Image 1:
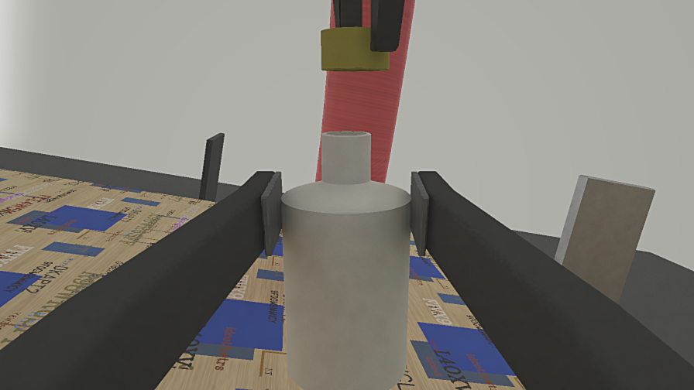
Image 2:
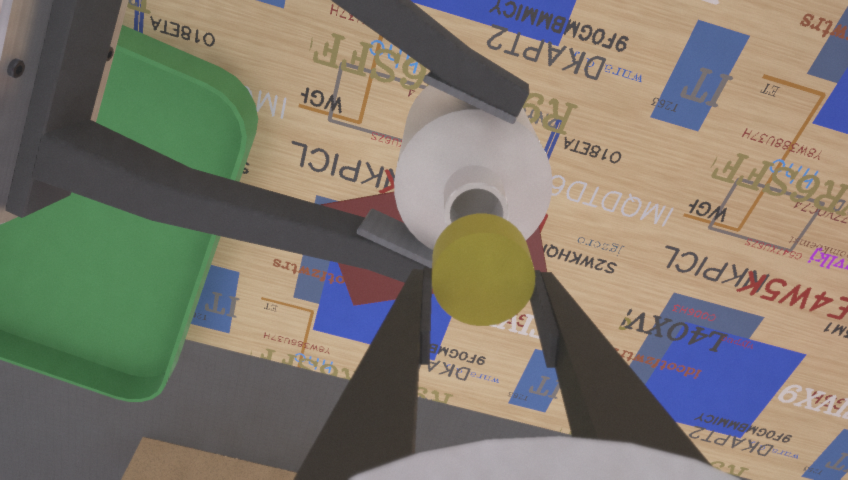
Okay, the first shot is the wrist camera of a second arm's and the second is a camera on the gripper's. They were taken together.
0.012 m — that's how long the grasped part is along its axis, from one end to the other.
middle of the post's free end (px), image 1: [346, 133]
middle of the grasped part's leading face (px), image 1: [355, 70]
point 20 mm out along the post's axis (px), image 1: [345, 70]
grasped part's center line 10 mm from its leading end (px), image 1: [355, 37]
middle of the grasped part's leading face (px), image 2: [480, 258]
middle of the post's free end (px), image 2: [476, 214]
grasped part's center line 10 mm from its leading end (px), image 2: [482, 277]
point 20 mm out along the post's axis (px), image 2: [480, 244]
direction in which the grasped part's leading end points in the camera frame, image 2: [0.02, -0.38, 0.93]
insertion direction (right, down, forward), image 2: [0.02, -0.38, 0.93]
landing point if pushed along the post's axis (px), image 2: [476, 226]
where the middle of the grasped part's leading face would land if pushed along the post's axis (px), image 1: [355, 133]

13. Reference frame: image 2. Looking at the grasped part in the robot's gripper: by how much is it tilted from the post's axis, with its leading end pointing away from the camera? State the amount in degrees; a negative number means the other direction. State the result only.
0

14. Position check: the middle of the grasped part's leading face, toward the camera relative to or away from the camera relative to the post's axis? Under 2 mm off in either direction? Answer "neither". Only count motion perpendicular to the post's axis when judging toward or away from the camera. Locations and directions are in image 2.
away

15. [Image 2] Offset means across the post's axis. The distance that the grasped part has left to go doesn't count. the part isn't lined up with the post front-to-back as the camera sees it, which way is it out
back, away from the camera

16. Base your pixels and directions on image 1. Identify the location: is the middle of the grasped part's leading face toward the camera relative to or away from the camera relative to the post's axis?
away

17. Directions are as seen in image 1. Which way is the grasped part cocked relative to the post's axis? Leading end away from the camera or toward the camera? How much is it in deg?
0 degrees
